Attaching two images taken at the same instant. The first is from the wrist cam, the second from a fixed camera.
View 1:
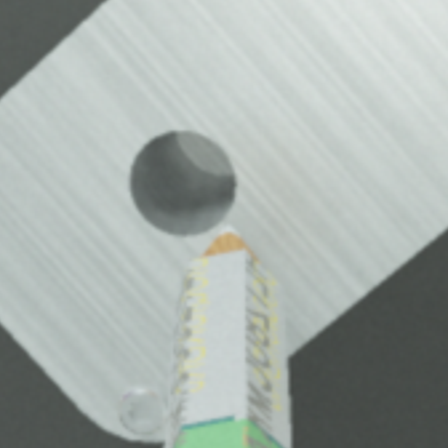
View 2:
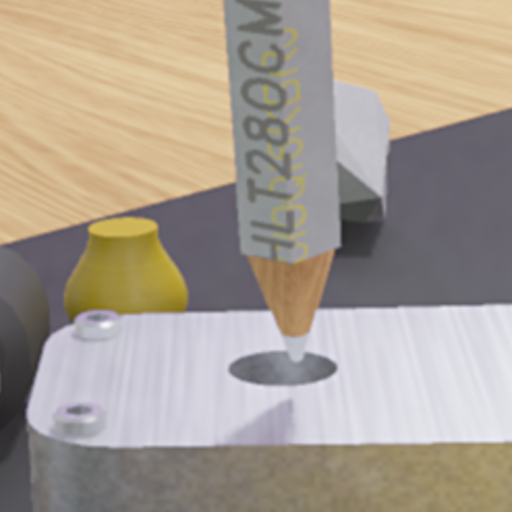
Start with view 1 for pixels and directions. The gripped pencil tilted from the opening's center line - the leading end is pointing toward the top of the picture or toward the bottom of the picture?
Up
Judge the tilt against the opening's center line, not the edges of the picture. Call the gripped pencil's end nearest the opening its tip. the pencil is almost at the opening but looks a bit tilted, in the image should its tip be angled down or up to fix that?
its tip should be angled down.
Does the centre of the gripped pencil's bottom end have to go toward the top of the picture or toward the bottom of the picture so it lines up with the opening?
Up
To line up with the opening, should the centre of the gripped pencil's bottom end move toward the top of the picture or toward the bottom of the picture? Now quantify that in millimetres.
Up, 4 mm
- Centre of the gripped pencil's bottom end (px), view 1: (228, 230)
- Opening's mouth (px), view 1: (182, 183)
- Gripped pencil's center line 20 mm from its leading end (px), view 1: (227, 328)
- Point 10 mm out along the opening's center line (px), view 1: (166, 206)
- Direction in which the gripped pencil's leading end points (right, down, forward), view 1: [0.01, -0.48, 0.88]
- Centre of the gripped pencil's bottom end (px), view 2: (296, 358)
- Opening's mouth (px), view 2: (282, 368)
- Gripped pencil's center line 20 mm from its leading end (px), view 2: (286, 180)
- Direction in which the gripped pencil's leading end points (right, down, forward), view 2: [0.14, 0.82, 0.55]
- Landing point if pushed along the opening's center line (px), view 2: (296, 389)
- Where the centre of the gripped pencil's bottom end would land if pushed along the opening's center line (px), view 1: (233, 222)
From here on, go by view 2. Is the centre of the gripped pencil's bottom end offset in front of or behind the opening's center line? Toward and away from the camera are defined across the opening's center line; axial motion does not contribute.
In front
